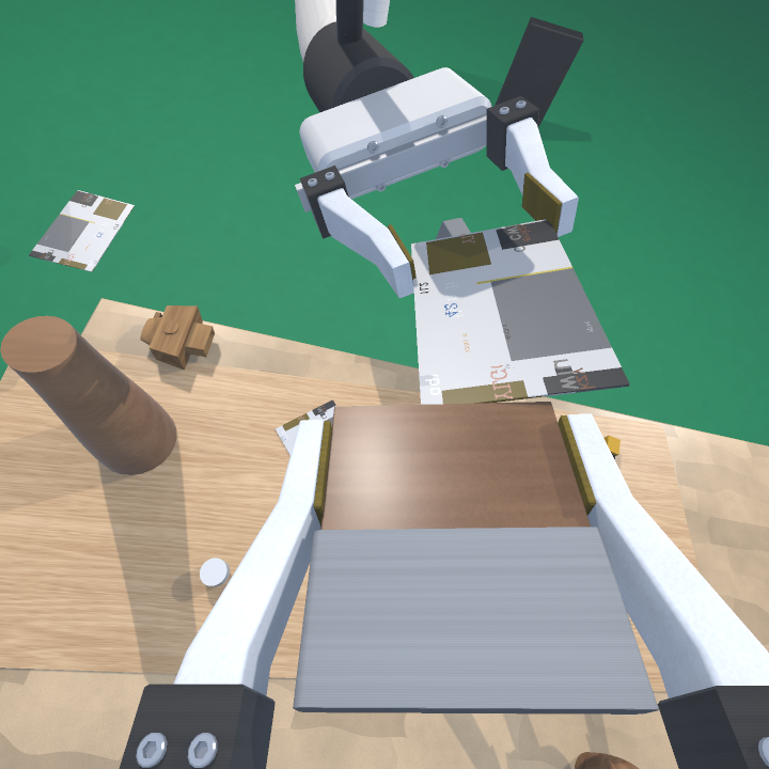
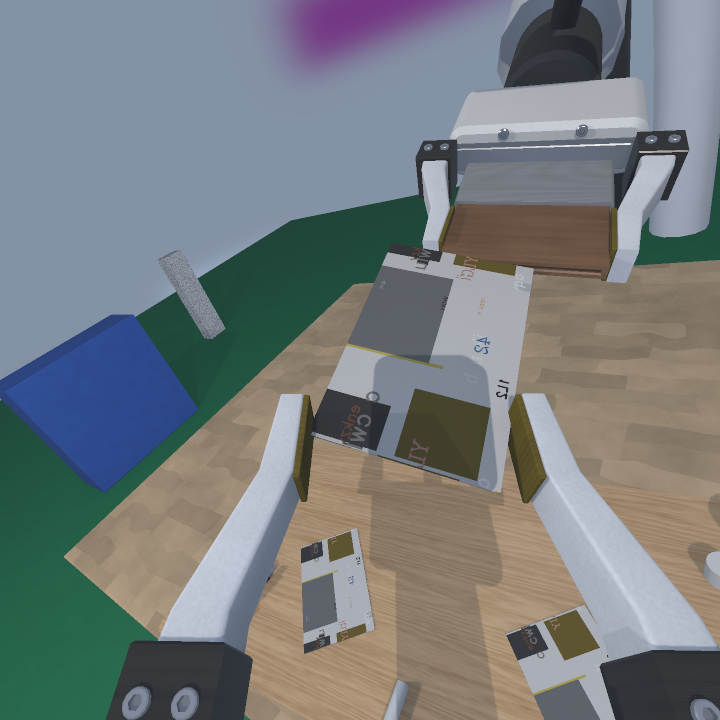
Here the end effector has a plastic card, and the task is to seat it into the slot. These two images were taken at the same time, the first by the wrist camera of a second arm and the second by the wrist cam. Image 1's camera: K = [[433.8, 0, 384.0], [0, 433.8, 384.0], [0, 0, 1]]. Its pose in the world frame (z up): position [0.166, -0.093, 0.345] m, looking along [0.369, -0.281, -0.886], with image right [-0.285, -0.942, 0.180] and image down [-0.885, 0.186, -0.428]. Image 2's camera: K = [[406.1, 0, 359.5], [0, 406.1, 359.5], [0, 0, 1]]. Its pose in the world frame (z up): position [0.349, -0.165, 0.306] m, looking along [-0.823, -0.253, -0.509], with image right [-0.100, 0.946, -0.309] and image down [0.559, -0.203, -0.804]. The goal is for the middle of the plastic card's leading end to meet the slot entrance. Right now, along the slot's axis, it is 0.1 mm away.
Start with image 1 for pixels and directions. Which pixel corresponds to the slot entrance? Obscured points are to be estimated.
[441, 410]

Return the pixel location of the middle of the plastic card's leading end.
[521, 398]

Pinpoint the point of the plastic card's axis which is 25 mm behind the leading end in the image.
[505, 335]

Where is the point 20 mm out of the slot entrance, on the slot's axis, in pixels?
[436, 358]

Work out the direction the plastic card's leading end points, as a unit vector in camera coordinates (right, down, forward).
[-0.01, 0.75, -0.66]

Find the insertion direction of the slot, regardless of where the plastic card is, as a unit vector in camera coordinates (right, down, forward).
[-0.01, 0.75, -0.66]

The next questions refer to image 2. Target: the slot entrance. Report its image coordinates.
[517, 267]

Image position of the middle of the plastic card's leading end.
[460, 255]

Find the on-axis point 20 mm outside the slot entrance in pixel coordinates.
[511, 305]

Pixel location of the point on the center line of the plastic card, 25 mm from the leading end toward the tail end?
[446, 302]

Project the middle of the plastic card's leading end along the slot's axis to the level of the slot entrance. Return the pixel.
[460, 255]

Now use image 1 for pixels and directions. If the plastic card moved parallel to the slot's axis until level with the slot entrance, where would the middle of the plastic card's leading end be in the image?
[521, 399]

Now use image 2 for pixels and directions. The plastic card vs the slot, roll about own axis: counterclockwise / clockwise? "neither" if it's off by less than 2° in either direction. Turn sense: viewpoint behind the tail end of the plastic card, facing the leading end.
Clockwise

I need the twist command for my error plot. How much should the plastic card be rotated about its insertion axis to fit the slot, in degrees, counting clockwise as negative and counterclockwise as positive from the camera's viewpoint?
9°

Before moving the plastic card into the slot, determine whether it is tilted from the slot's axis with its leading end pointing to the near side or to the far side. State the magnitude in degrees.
0°

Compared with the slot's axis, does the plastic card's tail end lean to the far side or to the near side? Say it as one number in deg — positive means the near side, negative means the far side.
0

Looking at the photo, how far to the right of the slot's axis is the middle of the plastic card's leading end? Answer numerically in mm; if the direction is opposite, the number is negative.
-22

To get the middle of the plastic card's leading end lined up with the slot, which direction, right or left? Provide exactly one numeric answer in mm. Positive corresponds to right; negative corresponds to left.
22

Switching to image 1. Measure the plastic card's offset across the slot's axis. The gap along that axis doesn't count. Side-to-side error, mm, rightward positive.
22 mm

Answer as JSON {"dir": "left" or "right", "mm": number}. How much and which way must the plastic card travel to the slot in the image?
{"dir": "left", "mm": 22}

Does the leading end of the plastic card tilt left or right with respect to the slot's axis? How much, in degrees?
0°
